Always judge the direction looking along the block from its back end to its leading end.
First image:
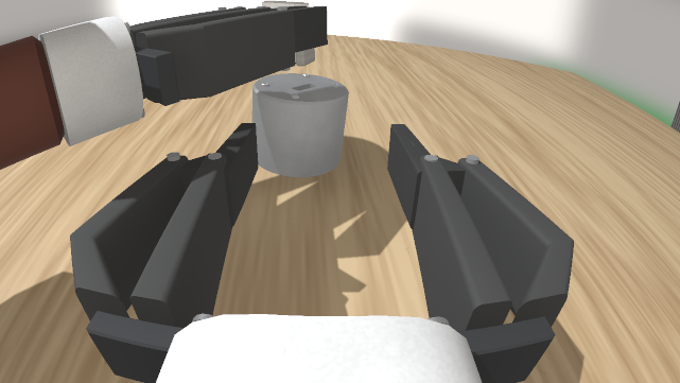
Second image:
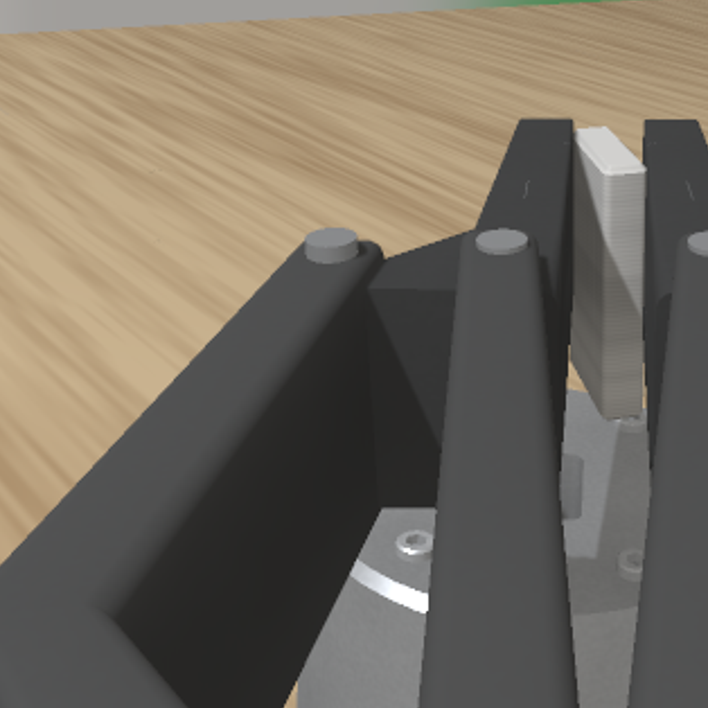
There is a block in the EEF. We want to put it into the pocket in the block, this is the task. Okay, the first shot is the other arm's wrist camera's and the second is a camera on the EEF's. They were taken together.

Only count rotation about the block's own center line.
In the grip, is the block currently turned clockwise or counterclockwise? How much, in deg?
Counterclockwise, 17°
